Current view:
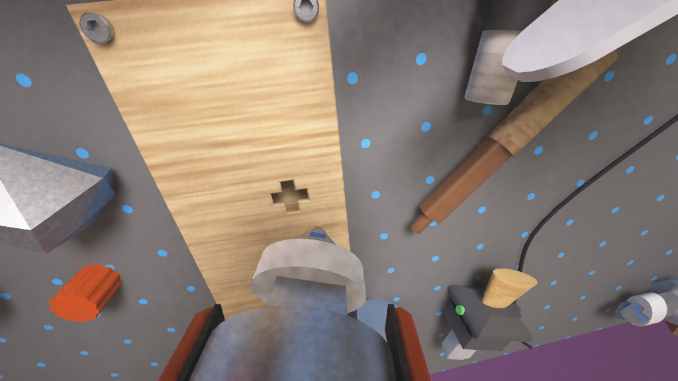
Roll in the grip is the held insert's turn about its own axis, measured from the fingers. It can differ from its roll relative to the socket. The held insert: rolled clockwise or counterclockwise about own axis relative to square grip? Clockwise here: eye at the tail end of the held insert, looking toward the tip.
Clockwise
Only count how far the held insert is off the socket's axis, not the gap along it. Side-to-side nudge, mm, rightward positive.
-8.7 mm
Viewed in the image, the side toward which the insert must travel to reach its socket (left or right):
Left
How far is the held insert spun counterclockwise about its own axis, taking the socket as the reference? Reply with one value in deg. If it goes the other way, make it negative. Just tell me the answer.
-17
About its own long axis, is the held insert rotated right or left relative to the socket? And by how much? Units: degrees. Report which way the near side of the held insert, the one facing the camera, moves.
Right, 17 degrees
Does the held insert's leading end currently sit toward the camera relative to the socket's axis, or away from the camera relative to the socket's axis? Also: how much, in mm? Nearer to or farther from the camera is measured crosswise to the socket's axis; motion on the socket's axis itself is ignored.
Toward, 1.4 mm
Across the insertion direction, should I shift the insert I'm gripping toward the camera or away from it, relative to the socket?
I should shift it away from the camera.
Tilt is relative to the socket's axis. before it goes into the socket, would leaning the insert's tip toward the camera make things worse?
no
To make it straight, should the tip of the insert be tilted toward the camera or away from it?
The tip should be tilted 3° toward the camera.
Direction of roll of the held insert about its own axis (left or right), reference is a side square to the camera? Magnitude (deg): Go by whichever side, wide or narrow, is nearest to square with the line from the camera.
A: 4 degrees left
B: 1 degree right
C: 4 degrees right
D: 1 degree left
C
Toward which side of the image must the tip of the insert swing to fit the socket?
Left
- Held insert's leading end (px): [316, 234]
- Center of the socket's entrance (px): [289, 197]
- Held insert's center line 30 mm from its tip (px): [305, 326]
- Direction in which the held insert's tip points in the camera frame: [-0.01, -0.44, 0.90]
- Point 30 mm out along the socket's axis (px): [285, 253]
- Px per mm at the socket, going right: 2.7
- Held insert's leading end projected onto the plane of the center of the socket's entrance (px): [313, 194]
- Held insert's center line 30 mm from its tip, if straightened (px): [323, 331]
